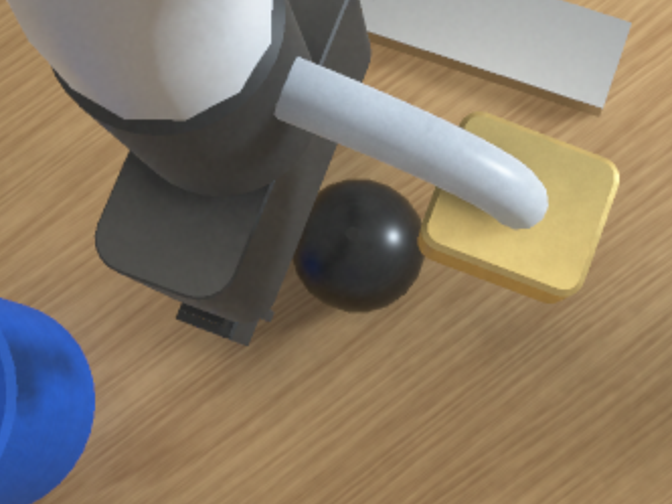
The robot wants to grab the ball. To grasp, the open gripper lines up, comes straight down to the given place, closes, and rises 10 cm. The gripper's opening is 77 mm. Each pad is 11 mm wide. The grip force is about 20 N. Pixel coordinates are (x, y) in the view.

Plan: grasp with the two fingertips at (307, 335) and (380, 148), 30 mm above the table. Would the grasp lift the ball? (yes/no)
yes
